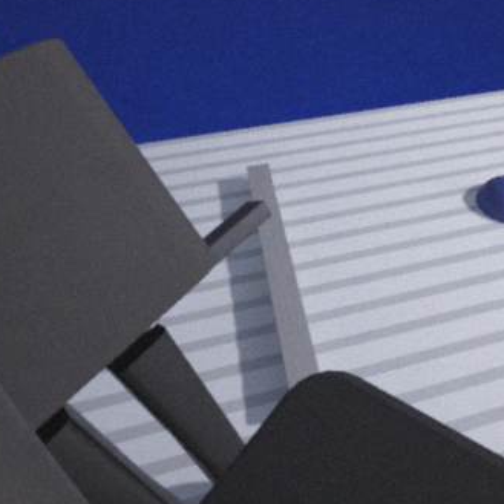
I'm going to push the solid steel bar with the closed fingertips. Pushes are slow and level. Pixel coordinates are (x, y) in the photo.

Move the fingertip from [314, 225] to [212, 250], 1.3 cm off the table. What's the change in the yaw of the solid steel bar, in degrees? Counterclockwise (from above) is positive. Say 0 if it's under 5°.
38
